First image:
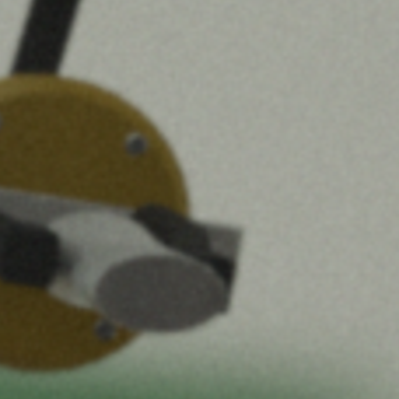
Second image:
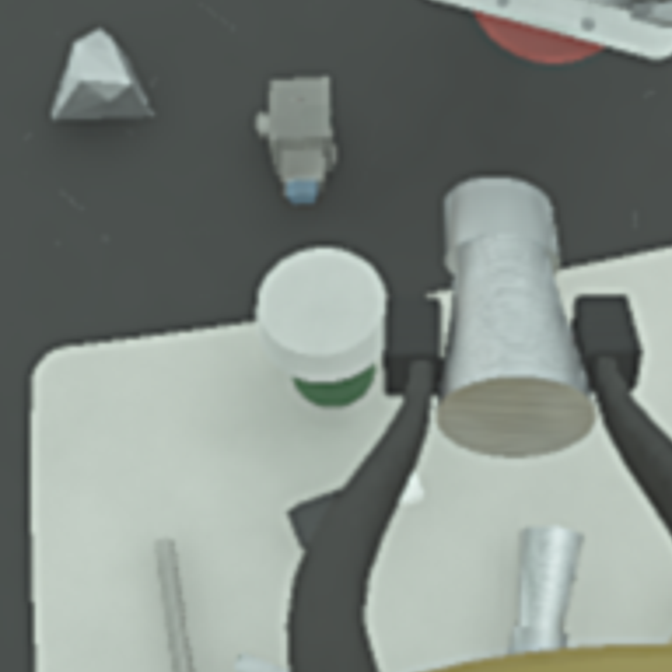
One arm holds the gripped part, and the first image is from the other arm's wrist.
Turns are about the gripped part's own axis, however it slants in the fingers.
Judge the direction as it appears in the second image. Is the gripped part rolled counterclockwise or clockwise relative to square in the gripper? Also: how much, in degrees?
clockwise, 4.9°
